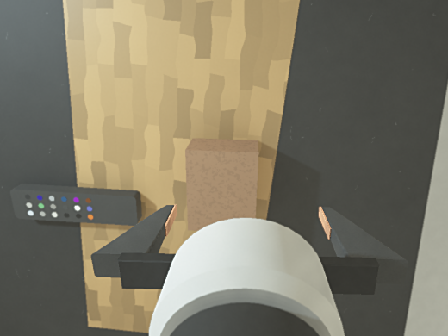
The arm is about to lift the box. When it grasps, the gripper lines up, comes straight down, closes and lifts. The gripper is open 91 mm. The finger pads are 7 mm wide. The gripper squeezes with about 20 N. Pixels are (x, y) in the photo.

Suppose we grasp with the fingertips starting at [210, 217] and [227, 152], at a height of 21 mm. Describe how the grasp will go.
A finger hits the box on the way in.
